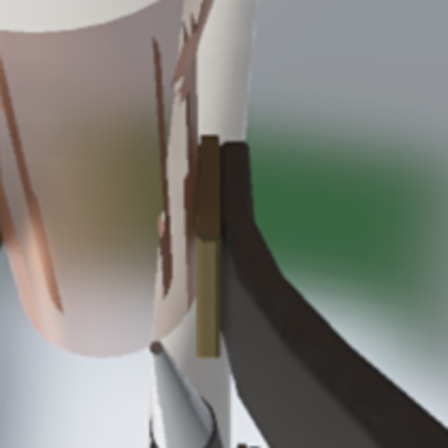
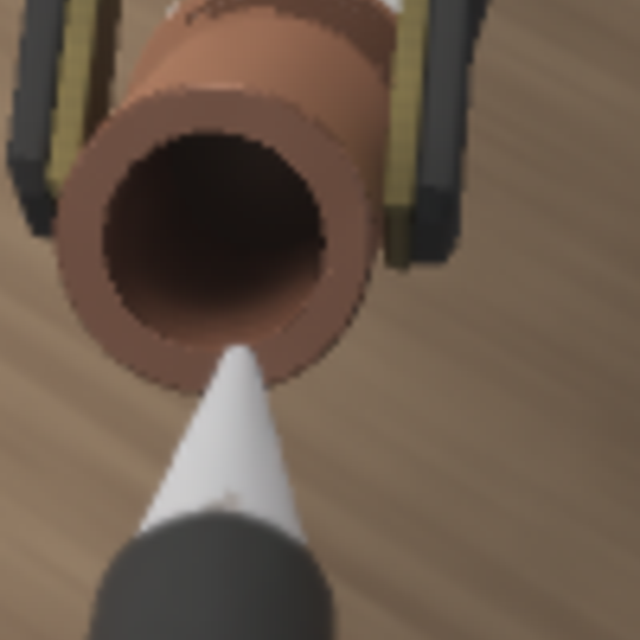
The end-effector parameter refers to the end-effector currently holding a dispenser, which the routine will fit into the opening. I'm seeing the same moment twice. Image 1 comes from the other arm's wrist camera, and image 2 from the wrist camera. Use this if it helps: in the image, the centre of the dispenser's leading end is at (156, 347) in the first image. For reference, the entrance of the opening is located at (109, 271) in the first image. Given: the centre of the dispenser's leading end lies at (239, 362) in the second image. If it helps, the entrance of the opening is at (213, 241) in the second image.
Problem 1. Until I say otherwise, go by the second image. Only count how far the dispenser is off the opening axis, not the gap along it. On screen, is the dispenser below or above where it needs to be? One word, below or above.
below

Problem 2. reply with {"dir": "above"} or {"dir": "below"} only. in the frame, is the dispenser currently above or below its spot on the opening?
{"dir": "below"}

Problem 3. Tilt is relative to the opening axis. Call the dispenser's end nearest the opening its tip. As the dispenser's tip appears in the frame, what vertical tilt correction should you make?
Tip tilted down

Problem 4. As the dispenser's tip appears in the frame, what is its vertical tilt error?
Tip tilted up

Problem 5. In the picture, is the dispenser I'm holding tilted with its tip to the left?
Yes

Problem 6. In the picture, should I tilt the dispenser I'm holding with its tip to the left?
No
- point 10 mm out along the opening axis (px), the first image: (115, 308)
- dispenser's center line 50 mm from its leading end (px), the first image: (187, 440)
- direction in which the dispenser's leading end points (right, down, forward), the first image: [-0.07, -0.61, -0.79]
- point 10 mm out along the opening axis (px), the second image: (198, 268)
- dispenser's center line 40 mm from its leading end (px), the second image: (215, 613)
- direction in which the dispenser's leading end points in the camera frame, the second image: [-0.05, -0.31, 0.95]
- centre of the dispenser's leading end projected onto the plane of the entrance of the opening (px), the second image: (276, 279)
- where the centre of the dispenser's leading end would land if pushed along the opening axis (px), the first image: (147, 253)

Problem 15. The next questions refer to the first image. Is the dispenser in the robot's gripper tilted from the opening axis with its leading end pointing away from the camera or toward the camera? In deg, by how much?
toward, 5°

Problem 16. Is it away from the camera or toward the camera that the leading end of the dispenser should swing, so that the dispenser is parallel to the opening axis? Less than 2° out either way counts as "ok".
away
